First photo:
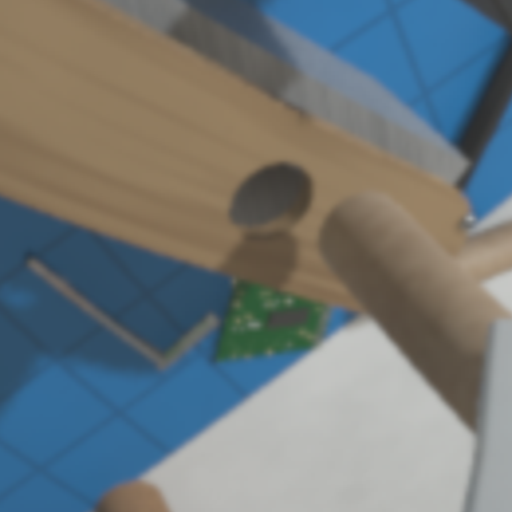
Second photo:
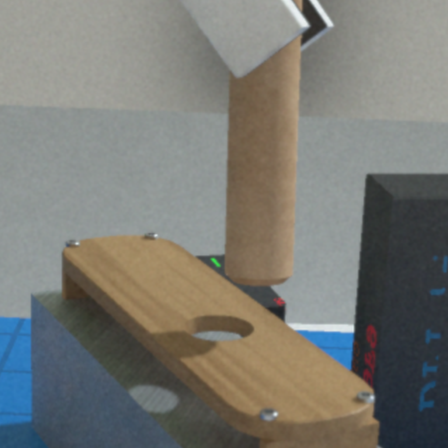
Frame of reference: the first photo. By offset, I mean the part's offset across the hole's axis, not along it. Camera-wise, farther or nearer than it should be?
Farther
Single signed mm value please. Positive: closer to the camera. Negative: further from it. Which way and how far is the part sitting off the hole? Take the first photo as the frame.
-4.4
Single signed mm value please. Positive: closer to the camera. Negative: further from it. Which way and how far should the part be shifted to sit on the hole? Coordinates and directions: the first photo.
4.4
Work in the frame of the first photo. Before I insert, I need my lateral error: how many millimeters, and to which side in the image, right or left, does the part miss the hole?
8.8 mm, right
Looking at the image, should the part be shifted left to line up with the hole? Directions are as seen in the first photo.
Yes
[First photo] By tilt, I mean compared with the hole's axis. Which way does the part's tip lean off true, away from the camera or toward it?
Away
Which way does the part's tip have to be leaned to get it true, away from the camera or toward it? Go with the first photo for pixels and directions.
Toward
